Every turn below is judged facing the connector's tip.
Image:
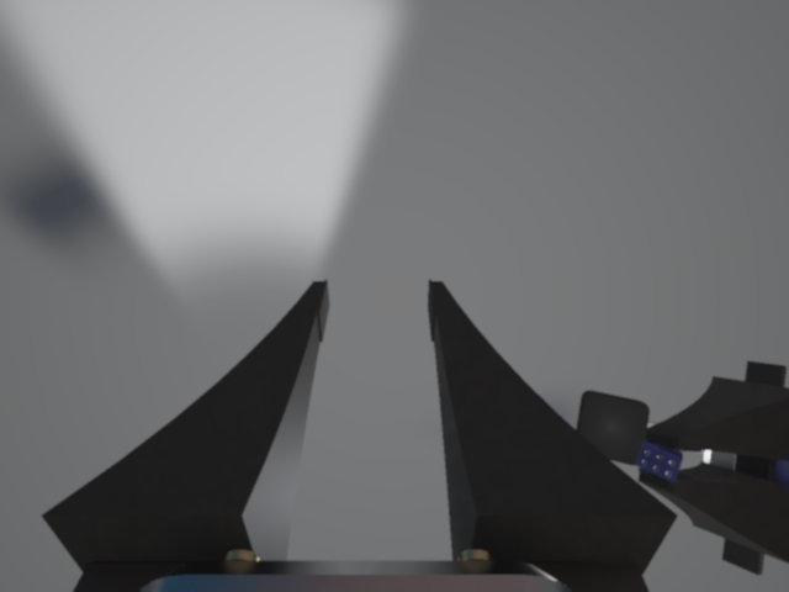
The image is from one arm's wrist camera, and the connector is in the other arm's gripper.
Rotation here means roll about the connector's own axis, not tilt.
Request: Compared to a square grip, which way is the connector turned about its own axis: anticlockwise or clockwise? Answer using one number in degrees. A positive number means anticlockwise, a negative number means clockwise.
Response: -9
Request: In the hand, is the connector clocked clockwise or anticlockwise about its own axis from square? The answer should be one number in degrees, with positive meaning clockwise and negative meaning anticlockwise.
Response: 9
